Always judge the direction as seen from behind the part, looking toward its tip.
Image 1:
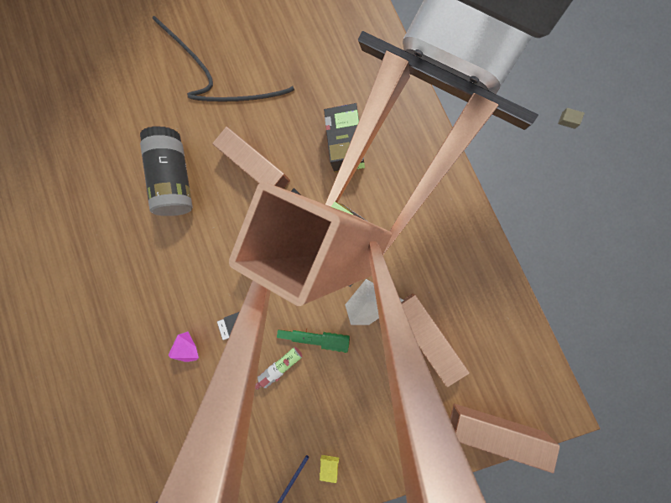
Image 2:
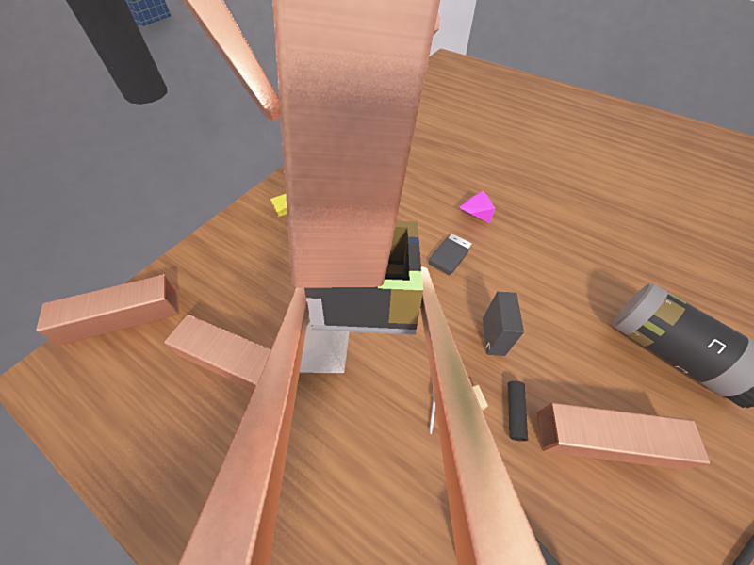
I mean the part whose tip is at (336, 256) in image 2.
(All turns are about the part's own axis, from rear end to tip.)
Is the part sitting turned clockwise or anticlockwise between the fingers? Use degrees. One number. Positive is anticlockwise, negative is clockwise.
-25.0
